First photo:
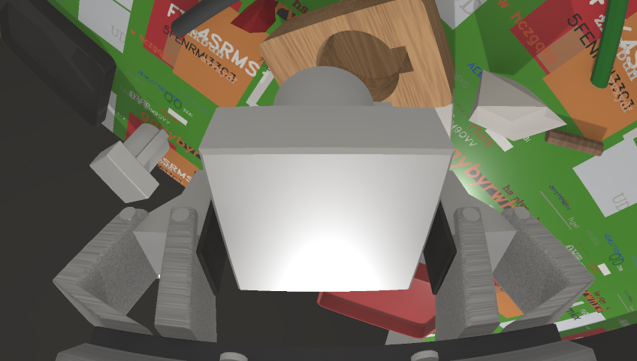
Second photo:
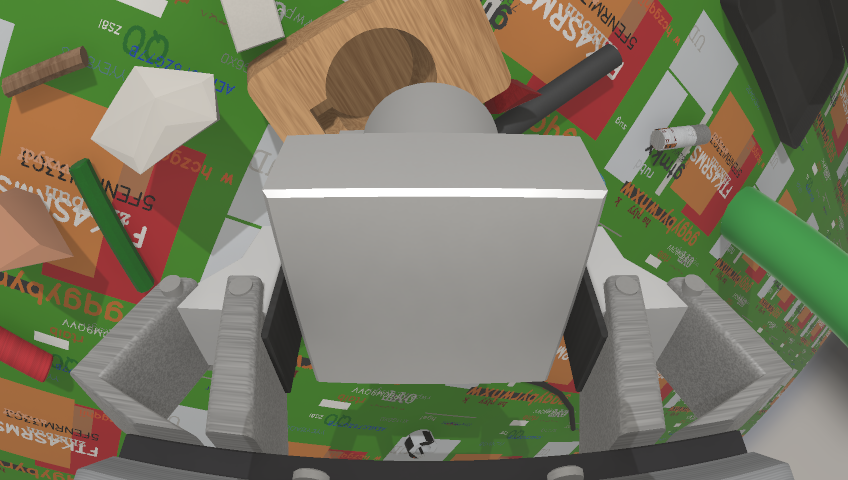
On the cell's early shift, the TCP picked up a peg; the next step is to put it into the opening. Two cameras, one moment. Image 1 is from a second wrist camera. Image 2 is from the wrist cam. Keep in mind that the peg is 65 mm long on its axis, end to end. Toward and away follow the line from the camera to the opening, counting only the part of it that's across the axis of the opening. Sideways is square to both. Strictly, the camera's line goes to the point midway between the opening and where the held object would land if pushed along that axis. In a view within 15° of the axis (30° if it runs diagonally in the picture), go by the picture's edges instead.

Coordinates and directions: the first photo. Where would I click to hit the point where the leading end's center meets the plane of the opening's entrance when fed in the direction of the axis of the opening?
x=355, y=57
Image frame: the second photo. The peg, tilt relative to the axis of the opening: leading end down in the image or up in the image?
Up
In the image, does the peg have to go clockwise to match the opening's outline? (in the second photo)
No.
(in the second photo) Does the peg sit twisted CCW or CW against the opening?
It sits twisted 25° CW.
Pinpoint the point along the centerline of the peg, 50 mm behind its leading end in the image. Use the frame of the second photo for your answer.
x=433, y=257
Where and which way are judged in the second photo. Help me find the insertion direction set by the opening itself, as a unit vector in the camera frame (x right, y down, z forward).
[-0.34, -0.52, 0.78]
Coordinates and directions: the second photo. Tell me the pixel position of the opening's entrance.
x=382, y=84
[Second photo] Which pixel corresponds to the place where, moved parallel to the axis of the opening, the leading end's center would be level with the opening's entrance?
x=386, y=100
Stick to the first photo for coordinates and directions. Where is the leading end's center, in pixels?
x=323, y=111
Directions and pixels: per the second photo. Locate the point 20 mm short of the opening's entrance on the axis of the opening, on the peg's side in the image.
x=398, y=98
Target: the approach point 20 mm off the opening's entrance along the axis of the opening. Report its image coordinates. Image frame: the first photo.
x=345, y=89
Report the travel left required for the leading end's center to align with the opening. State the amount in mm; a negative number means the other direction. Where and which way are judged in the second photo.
1.3
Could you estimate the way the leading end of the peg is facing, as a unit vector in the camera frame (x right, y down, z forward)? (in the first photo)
[0.00, -0.66, 0.75]
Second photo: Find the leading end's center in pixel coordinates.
x=430, y=143
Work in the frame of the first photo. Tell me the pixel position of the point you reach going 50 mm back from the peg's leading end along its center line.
x=325, y=197
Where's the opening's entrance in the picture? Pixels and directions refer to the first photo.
x=356, y=69
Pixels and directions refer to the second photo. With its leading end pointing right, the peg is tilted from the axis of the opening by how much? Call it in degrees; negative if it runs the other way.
20
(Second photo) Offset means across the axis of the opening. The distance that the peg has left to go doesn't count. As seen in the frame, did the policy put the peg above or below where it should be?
Below
